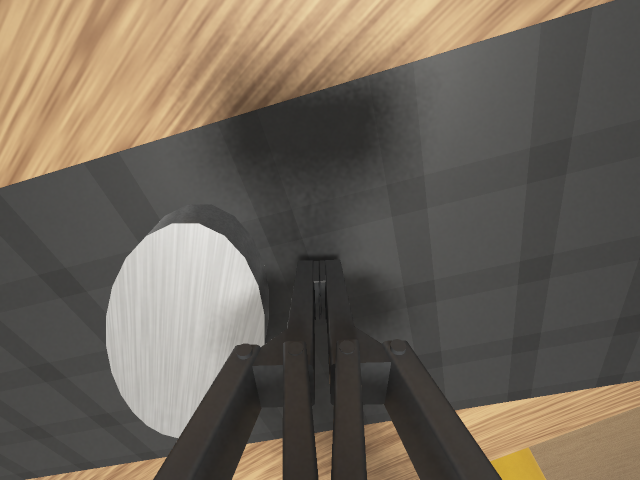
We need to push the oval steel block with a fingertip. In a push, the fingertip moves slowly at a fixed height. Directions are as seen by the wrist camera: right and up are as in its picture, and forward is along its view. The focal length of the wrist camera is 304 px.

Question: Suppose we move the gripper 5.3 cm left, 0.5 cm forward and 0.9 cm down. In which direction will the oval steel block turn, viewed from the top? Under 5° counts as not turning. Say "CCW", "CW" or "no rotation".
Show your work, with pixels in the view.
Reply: The push goes from (319, 279) to (207, 298).
In the view, it goes mostly left.
The center of mass is at (191, 345).
The push's line passes above the center of mass.
Pushing left, above the center of mass, turns it counterclockwise.
Answer: CCW
